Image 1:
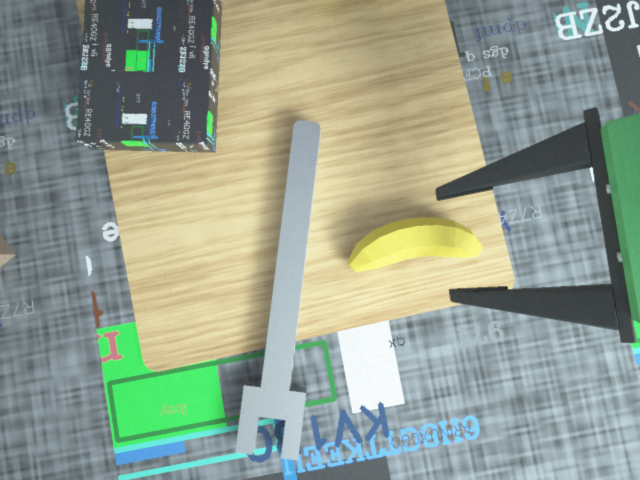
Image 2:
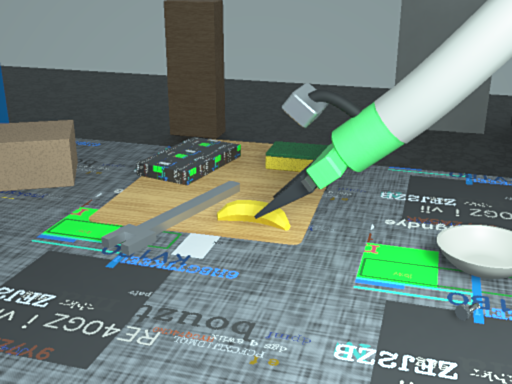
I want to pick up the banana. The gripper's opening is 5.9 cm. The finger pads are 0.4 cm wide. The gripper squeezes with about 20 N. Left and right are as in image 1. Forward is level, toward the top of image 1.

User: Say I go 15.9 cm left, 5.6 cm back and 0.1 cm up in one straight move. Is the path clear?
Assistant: Yes.
